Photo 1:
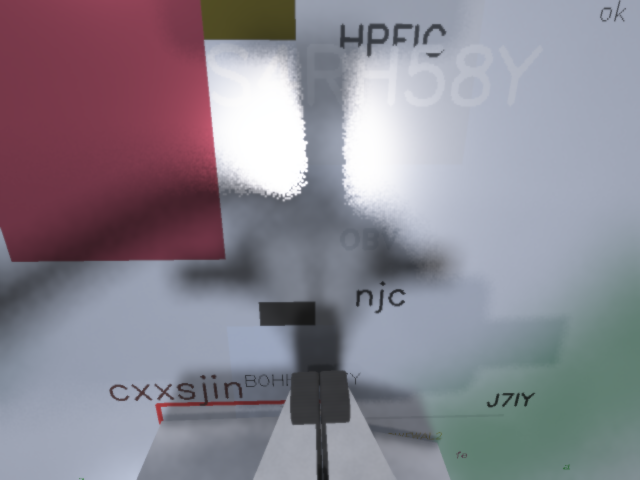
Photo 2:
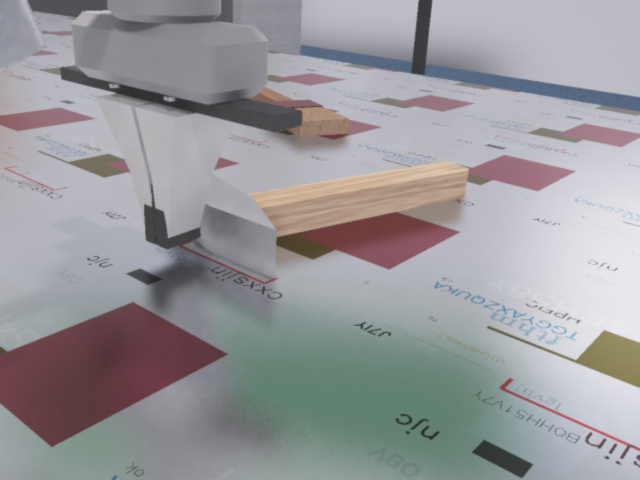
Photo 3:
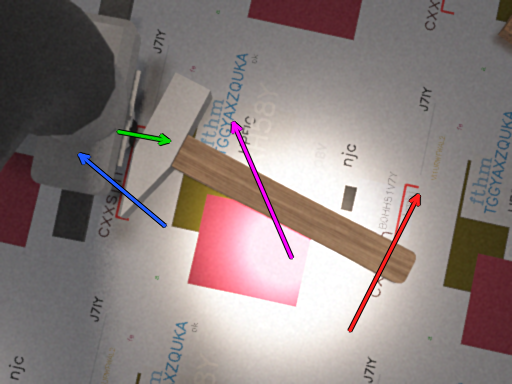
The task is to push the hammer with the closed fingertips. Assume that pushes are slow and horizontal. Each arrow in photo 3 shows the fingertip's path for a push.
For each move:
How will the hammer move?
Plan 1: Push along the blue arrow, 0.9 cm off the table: It slides, and turns clockwise by about 50° (seen from above).
